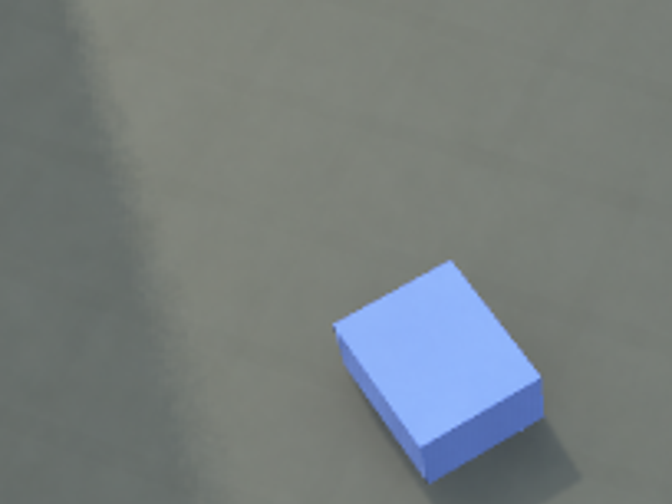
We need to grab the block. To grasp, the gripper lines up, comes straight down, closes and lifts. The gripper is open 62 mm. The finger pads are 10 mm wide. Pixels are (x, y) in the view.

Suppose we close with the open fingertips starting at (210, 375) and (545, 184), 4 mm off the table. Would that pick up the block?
No
